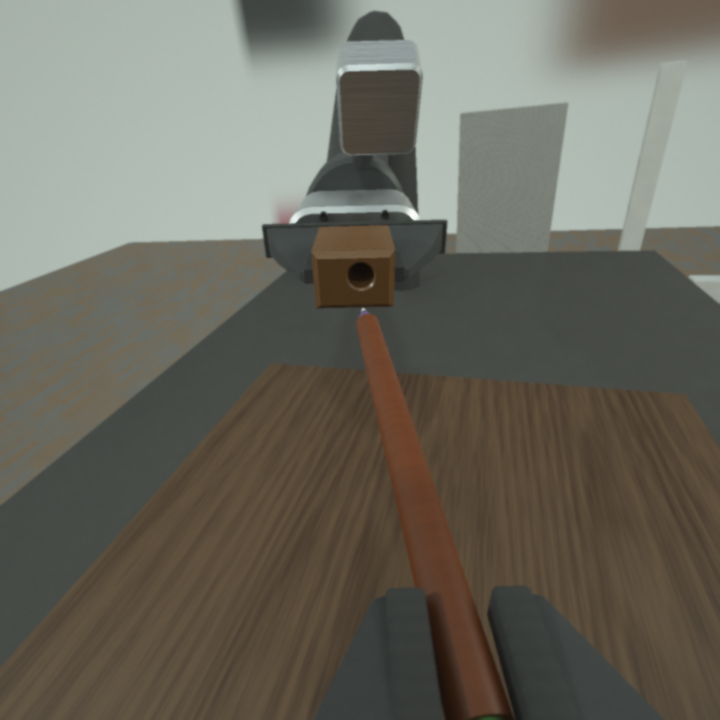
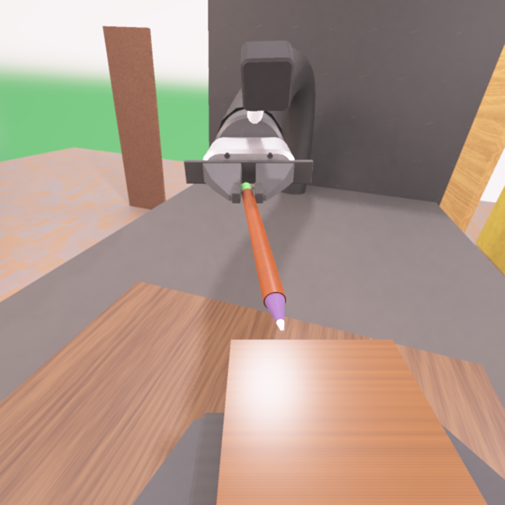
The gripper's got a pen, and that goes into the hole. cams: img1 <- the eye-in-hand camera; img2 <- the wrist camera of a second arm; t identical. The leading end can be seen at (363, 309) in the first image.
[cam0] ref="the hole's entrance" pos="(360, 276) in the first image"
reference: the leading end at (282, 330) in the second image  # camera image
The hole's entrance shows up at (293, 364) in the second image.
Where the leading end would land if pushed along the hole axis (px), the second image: (289, 382)
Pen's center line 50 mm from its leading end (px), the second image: (261, 248)
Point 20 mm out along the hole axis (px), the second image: (284, 308)

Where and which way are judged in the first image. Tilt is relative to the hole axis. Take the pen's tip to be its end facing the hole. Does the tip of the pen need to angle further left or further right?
Further right

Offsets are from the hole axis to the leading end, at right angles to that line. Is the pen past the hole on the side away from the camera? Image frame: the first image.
Yes
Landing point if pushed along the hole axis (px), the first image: (362, 291)
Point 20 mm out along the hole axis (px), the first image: (361, 295)

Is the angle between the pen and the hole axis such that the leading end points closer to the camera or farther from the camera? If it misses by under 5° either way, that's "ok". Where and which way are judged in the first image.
ok

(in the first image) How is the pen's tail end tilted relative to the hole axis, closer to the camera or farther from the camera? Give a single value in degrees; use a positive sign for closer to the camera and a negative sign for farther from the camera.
1

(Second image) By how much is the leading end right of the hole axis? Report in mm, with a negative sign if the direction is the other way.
-2

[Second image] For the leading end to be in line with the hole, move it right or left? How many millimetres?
Right, 2 mm
